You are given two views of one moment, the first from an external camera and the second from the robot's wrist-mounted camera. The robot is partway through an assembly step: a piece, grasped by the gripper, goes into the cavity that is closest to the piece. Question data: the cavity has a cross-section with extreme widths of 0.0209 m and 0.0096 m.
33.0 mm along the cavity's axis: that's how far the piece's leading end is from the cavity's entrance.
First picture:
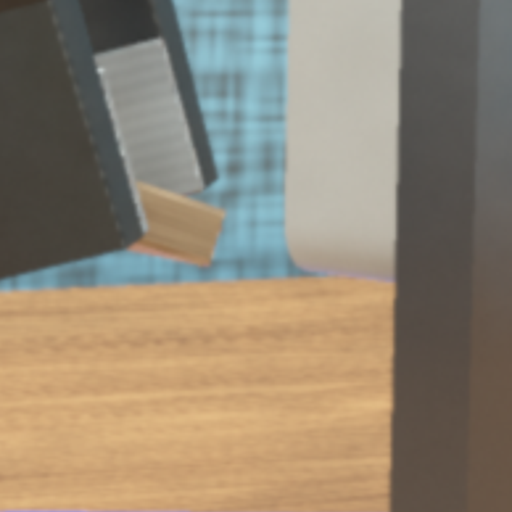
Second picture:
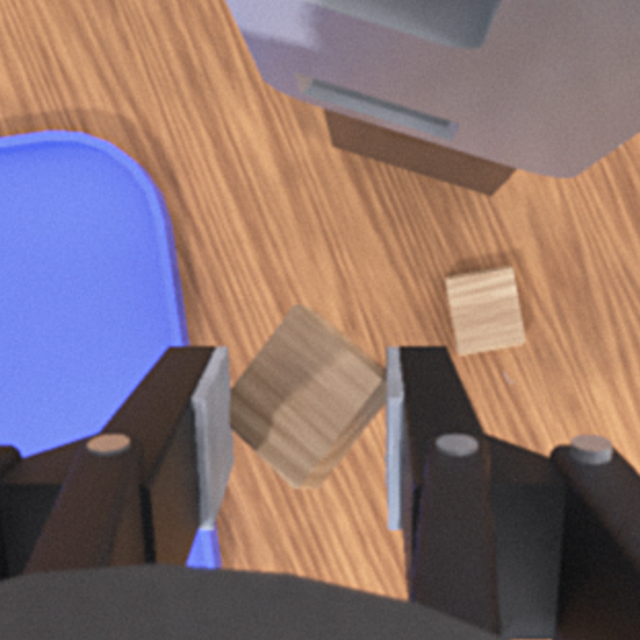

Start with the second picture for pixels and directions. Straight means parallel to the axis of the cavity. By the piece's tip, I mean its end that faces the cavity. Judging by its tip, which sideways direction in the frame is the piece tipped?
Right
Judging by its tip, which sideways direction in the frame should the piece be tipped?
Left
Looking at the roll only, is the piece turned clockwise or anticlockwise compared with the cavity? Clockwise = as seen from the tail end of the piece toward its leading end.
anticlockwise
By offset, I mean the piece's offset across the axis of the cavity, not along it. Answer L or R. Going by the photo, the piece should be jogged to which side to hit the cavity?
L
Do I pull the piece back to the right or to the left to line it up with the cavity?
left
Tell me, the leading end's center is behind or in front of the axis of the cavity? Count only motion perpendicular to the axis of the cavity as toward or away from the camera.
behind
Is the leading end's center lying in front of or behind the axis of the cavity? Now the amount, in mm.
behind, 12.4 mm
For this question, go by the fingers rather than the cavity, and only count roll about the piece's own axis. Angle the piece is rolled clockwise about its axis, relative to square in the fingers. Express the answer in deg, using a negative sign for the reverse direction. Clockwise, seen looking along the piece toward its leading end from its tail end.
-26
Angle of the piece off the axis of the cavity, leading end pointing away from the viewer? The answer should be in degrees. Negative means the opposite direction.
-5
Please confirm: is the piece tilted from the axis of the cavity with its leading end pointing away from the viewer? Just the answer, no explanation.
no
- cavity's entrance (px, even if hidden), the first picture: [406, 147]
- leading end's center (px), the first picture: [167, 222]
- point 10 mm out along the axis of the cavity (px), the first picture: [339, 140]
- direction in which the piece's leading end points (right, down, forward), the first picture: [0.74, 0.01, -0.68]
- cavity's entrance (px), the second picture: [377, 108]
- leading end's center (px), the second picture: [349, 341]
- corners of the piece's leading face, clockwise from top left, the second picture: [303, 304], [319, 312], [396, 377], [383, 372]
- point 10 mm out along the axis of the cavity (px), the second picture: [356, 176]
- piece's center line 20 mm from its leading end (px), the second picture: [274, 440]
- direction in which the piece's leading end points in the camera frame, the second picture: [0.61, -0.79, -0.11]
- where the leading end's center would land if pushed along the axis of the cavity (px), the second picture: [412, 137]
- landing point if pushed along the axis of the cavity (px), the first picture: [382, 250]
